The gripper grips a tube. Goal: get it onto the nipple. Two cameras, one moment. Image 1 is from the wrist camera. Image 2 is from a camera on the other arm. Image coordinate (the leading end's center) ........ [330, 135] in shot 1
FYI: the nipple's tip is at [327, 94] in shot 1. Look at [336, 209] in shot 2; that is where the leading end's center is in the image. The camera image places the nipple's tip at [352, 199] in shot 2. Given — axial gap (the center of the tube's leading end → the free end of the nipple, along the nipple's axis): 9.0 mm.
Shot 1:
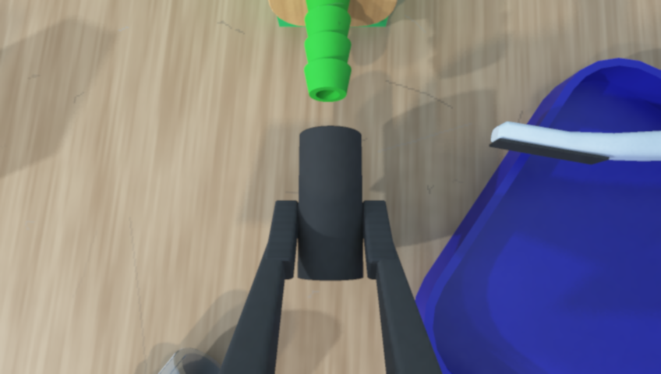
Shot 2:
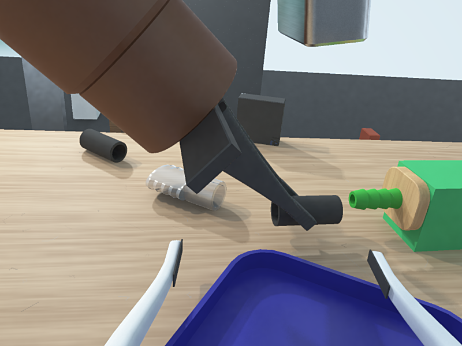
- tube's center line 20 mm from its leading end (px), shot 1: [330, 207]
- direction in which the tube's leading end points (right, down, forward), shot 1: [0.00, -0.99, 0.15]
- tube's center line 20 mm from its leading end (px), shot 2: [304, 210]
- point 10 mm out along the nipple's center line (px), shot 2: [336, 199]
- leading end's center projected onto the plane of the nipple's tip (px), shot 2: [350, 209]
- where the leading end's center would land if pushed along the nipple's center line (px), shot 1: [330, 103]
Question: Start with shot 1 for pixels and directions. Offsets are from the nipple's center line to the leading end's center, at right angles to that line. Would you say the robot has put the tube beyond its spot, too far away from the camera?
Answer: Yes
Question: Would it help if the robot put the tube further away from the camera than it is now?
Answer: No
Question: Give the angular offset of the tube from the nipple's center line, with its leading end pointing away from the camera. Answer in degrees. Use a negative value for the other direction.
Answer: 0
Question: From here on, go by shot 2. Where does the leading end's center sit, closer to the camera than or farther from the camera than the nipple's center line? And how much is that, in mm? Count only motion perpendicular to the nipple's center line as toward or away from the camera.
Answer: 2.6 mm farther
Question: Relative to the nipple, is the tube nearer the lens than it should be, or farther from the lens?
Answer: Farther
